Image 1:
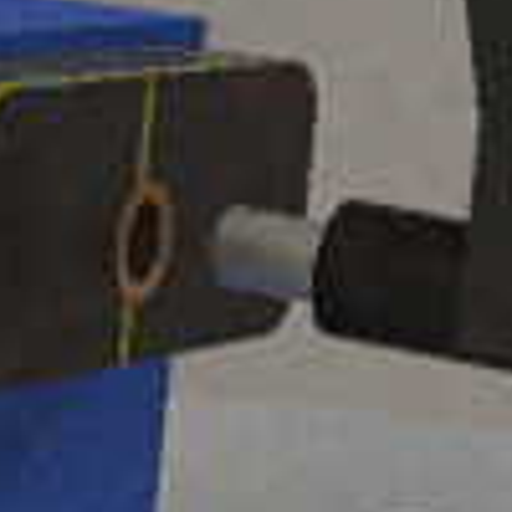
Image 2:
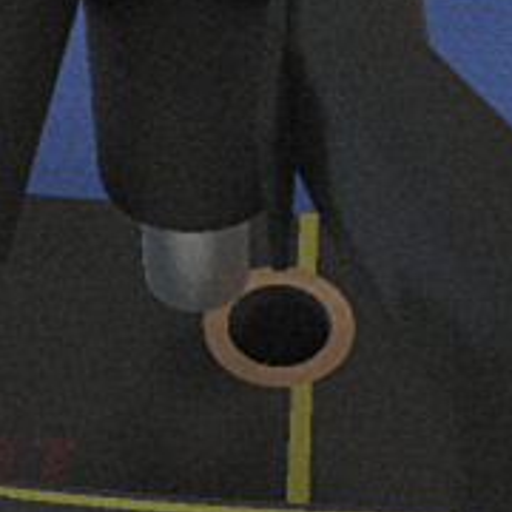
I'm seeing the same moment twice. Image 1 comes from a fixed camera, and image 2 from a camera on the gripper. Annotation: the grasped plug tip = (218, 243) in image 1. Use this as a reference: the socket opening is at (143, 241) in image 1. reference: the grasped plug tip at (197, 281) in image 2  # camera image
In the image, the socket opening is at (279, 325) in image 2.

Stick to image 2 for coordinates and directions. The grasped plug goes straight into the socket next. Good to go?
Not yet. Tilt the grasped plug's tail end 2.1° towards the camera, pivoting on its tip. Move the grasped plug 7 mm right. Then slide it straight in.
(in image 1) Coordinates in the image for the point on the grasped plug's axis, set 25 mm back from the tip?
(437, 286)
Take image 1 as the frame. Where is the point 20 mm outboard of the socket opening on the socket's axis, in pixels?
(318, 269)
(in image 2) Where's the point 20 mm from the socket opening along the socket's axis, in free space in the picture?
(284, 167)
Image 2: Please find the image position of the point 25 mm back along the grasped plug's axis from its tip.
(189, 50)
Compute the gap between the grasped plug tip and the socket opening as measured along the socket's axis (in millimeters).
5 mm
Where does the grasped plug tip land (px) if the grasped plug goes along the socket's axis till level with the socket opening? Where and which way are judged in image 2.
(199, 320)
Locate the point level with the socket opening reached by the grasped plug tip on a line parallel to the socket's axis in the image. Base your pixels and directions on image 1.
(171, 236)
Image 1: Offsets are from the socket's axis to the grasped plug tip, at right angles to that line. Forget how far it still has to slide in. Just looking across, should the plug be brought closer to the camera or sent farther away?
closer
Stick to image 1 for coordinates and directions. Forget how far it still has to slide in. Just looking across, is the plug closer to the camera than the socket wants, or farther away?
farther away
